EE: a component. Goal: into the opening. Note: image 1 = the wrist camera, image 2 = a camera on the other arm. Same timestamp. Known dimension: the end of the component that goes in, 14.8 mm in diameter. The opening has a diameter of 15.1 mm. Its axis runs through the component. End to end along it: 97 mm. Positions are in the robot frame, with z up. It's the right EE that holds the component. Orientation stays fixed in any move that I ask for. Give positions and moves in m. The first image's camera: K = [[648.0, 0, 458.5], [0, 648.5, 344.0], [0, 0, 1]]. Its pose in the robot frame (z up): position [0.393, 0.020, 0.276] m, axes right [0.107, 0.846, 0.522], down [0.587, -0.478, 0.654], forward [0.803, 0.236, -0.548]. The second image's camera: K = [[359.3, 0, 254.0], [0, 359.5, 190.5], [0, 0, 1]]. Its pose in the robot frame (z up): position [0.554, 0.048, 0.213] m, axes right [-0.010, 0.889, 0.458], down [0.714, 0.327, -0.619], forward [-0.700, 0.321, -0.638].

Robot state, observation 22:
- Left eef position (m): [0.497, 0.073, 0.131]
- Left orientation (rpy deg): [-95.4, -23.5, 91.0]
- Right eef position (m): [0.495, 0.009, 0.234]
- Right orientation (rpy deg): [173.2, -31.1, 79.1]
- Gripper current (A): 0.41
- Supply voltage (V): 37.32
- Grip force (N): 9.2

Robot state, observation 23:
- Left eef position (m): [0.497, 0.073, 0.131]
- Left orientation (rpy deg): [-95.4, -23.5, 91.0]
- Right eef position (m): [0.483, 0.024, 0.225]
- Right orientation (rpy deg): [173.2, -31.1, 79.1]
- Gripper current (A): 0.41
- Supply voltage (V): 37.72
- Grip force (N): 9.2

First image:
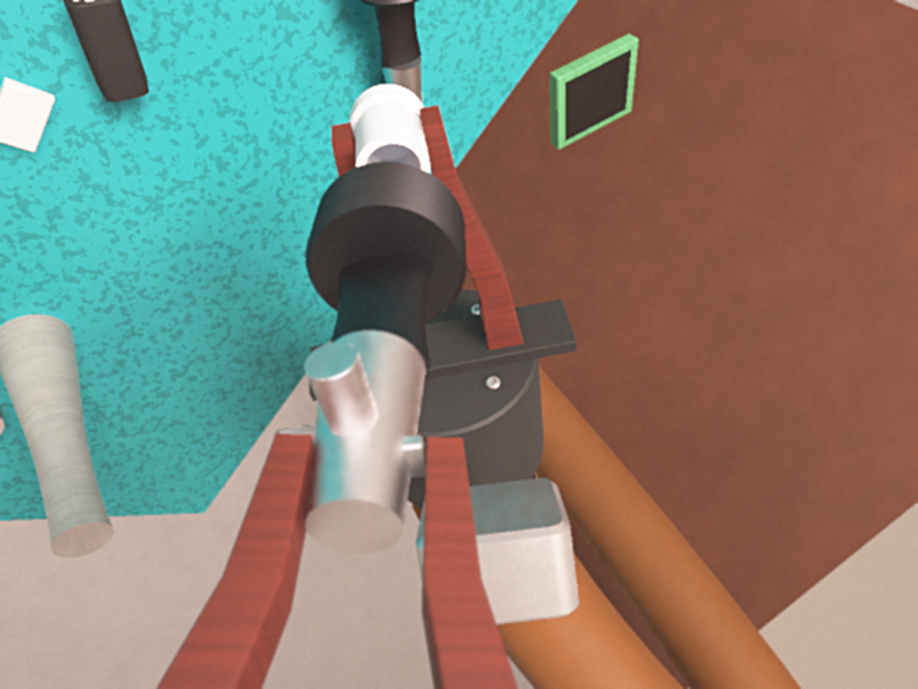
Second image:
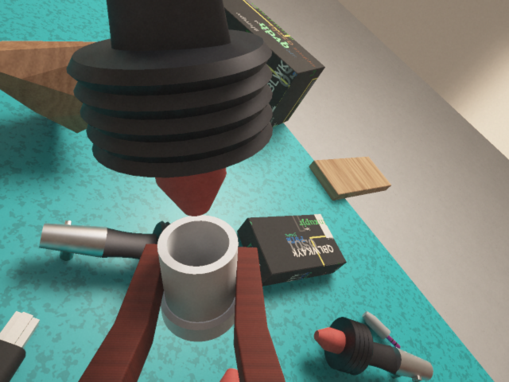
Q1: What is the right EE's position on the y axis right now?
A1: 0.024 m
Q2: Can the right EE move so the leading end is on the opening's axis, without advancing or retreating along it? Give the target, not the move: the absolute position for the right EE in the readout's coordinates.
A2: [0.483, 0.024, 0.225]
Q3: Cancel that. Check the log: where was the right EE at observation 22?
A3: [0.495, 0.009, 0.234]
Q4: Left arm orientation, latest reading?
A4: [-95.4, -23.5, 91.0]
